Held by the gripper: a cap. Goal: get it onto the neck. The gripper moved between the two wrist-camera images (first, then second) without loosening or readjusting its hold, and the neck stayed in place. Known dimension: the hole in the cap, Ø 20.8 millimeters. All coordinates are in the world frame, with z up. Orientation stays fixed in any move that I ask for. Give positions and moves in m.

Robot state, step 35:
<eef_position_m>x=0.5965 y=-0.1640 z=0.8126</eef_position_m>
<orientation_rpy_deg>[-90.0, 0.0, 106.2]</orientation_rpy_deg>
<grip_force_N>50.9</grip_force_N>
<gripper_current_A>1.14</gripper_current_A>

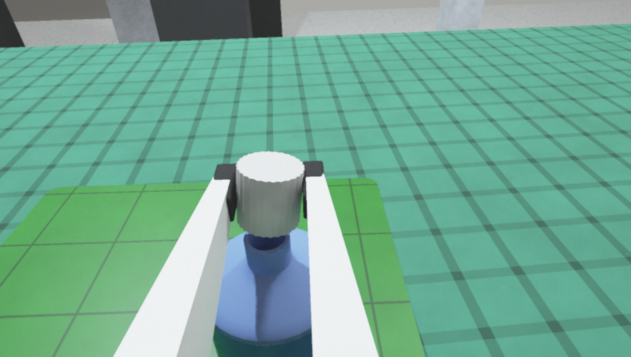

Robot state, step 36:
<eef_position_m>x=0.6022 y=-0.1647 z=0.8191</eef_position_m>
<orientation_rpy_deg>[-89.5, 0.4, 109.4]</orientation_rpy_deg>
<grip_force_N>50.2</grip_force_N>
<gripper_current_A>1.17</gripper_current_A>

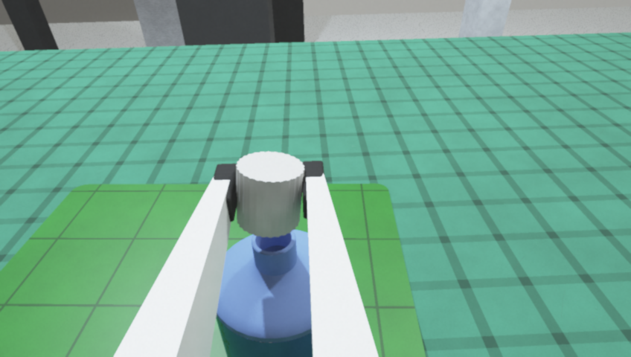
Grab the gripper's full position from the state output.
x=0.6022 y=-0.1647 z=0.8191
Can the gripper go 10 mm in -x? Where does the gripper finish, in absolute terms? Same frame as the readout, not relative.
x=0.5922 y=-0.1647 z=0.8191
